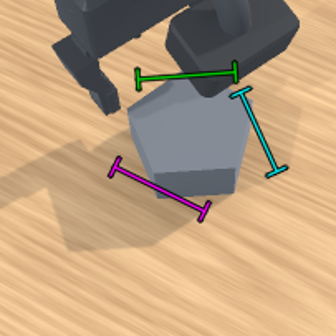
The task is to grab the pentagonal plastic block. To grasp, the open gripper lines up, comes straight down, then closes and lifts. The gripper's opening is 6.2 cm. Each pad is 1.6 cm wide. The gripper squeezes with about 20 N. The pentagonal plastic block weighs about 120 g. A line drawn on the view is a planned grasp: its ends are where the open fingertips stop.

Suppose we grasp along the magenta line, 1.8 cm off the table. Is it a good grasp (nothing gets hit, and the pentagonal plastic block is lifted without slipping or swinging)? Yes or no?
No
